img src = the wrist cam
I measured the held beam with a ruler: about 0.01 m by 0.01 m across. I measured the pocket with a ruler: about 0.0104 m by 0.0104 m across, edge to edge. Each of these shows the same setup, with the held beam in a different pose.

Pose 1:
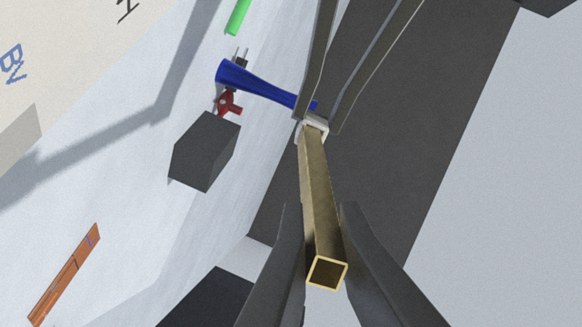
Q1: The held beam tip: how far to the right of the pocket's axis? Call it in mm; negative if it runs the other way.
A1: -2
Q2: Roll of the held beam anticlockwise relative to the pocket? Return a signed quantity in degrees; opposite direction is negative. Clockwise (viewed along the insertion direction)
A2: +5
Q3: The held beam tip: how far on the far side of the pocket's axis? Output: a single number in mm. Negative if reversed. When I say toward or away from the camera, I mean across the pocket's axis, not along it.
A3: -1
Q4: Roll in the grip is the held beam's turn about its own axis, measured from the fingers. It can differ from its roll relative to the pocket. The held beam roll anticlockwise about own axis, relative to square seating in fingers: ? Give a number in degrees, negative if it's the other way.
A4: -19
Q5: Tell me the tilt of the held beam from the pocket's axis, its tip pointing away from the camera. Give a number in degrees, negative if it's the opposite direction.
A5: -1
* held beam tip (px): [308, 135]
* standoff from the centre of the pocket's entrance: 1 mm

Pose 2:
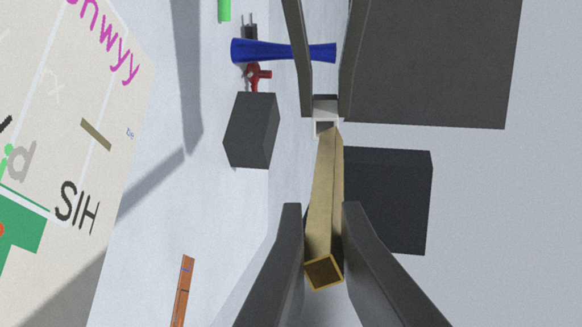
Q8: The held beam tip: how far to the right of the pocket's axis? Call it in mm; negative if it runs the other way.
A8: +4
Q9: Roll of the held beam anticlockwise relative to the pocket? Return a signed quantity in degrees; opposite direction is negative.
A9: +25
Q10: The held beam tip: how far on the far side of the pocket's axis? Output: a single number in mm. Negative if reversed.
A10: -1
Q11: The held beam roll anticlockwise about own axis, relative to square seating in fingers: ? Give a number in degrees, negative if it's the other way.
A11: +24
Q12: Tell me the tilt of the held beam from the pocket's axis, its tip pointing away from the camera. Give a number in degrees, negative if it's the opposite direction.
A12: +16
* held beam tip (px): [331, 137]
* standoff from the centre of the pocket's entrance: 9 mm

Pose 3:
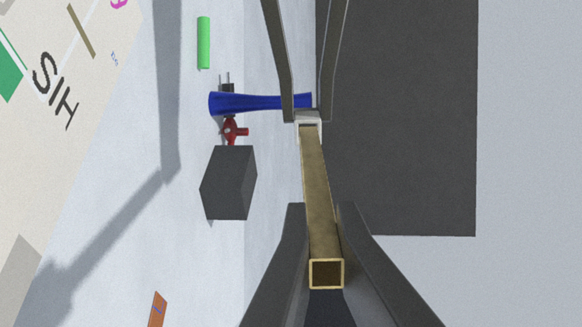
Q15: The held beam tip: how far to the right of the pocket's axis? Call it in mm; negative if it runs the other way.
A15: 0
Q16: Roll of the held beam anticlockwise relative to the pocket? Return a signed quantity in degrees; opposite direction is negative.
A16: 0
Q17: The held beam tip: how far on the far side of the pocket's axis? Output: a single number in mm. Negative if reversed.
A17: 0
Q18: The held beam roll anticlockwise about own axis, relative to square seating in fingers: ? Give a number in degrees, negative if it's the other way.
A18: 0
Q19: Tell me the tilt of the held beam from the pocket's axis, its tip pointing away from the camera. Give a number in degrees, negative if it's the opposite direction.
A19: 0
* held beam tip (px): [308, 135]
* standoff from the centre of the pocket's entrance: 5 mm

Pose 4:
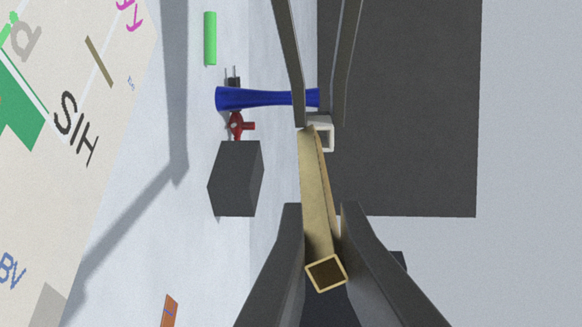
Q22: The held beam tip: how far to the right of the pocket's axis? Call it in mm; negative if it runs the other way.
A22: -6
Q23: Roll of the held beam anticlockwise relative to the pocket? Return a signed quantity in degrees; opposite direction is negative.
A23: +25
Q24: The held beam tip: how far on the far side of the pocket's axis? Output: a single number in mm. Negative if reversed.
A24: -4
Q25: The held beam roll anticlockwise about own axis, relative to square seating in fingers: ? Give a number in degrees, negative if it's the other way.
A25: +25
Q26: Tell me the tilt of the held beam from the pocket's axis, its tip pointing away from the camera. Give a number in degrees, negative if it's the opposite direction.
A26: +3
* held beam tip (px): [308, 135]
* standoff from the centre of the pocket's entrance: 0 mm

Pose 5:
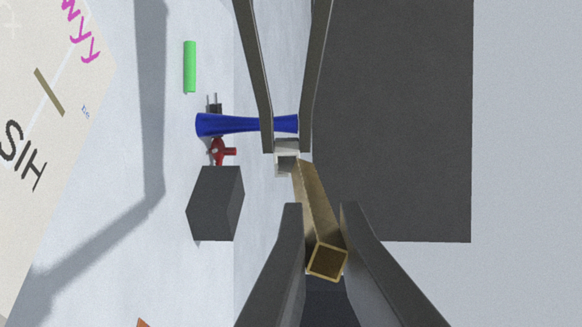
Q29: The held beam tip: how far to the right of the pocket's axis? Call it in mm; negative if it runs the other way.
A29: +8
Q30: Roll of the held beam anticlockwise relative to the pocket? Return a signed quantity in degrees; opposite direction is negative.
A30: -21
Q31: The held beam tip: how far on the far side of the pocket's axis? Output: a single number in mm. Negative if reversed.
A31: +1
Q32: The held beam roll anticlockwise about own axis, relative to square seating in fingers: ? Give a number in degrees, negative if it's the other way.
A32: -21
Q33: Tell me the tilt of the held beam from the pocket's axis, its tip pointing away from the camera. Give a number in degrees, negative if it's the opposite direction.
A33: +9
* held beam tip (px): [302, 168]
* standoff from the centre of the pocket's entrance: 5 mm

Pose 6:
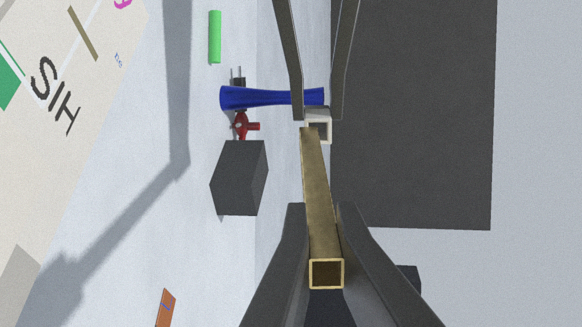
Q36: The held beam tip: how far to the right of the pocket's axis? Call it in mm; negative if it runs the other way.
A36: -5
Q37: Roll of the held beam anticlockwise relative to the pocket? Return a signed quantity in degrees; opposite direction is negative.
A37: 0
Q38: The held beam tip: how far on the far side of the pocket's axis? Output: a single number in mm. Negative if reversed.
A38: +2
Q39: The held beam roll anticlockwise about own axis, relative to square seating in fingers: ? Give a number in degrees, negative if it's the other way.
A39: 0
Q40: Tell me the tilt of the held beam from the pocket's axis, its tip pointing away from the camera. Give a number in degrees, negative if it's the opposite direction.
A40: +1
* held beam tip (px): [308, 135]
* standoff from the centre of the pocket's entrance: 0 mm

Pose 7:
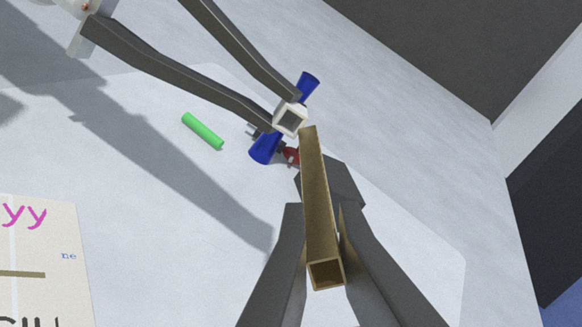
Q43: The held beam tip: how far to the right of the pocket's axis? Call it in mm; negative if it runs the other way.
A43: +9
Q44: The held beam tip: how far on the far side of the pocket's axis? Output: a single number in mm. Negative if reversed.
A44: +8
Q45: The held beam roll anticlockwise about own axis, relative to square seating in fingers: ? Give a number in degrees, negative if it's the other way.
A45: +13
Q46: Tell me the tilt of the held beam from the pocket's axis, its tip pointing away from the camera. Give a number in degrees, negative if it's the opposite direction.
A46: 0
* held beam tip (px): [308, 135]
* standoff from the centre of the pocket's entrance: 0 mm

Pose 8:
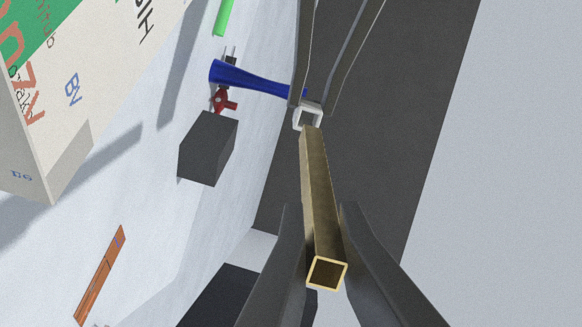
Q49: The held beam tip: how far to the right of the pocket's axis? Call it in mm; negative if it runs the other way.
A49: 0
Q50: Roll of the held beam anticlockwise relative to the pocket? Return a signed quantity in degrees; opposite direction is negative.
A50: 0
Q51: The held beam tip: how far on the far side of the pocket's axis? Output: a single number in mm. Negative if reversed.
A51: 0
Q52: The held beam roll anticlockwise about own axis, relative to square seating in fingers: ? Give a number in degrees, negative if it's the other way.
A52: -18
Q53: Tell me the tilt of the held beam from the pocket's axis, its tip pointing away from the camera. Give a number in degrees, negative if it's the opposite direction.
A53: 0
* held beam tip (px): [309, 134]
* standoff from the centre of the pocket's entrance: 29 mm
